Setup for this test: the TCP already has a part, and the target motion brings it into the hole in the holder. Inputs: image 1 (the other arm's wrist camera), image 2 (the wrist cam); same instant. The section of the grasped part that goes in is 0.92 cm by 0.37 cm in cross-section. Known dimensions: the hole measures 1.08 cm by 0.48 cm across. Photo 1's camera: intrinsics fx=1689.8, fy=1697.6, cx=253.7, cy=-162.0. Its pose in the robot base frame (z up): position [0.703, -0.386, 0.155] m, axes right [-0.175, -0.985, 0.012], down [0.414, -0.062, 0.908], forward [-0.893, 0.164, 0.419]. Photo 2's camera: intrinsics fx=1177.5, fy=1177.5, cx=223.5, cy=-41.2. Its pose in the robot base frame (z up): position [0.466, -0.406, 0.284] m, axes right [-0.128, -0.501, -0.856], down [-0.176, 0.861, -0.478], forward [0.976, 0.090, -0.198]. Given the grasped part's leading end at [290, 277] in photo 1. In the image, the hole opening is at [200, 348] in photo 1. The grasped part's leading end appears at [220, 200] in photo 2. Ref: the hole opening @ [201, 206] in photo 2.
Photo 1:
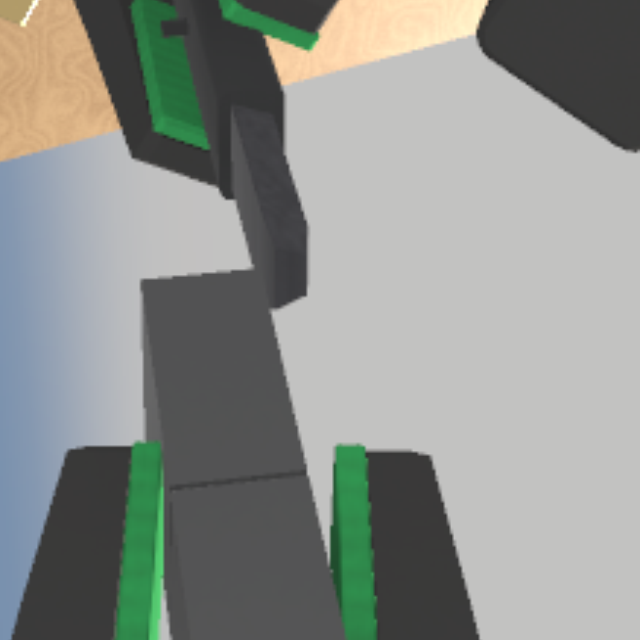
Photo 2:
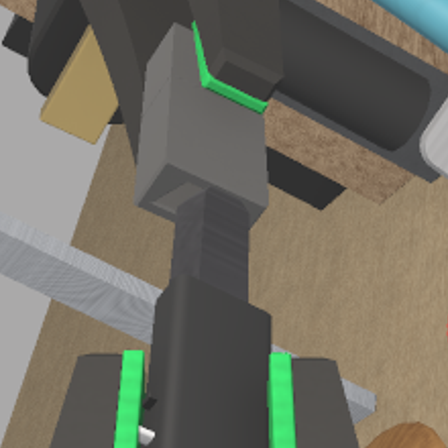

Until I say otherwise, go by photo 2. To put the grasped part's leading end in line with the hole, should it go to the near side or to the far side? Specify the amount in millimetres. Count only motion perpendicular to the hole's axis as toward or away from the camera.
8.3 mm to the far side
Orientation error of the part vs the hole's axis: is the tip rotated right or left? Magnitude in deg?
2 deg right
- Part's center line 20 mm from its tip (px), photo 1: [248, 130]
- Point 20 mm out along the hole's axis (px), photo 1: [170, 176]
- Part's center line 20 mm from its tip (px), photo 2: [213, 327]
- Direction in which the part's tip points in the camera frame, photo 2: [0.03, -0.47, 0.88]
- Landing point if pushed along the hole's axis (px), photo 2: [220, 154]
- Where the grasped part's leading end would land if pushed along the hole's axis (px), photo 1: [310, 357]
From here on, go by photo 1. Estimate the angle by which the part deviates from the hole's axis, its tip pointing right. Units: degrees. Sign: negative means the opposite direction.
1
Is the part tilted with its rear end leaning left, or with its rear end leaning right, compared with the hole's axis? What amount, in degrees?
1 deg left
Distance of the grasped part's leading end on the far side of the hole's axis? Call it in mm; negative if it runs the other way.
3.4
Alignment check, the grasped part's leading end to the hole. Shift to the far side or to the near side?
Near side
